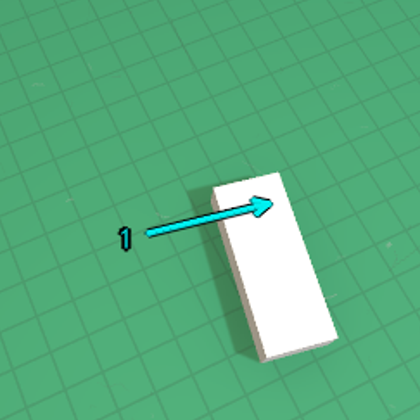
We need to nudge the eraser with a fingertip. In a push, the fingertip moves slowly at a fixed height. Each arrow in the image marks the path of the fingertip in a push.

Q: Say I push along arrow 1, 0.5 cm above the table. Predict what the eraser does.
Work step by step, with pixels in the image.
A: The push goes from [148, 233] to [268, 203].
In the image, it goes mostly right.
The center of mass is at [269, 265].
The push's line passes above the center of mass.
Pushing right, above the center of mass, turns it clockwise.
Answer: It slides, and turns clockwise by about 40° (seen from above).
